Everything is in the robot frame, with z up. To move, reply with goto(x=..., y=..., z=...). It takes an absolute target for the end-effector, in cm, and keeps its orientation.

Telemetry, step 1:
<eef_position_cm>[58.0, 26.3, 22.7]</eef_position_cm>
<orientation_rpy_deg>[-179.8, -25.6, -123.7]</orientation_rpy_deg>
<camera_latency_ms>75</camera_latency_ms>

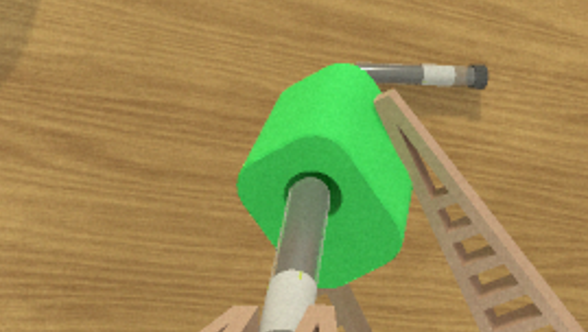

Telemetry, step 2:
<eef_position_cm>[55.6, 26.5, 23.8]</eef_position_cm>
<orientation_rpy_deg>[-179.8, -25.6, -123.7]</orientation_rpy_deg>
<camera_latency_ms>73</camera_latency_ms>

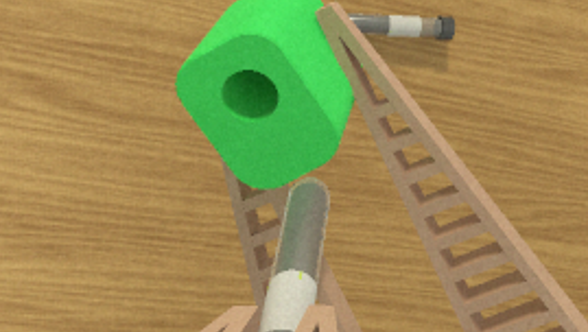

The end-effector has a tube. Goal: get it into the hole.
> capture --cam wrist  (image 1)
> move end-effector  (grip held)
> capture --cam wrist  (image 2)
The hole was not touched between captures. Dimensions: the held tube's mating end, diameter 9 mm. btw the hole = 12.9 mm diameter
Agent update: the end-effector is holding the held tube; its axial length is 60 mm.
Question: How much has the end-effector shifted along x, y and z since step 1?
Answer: [-2.4, 0.2, 1.1]
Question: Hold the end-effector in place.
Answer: goto(x=55.6, y=26.5, z=23.8)
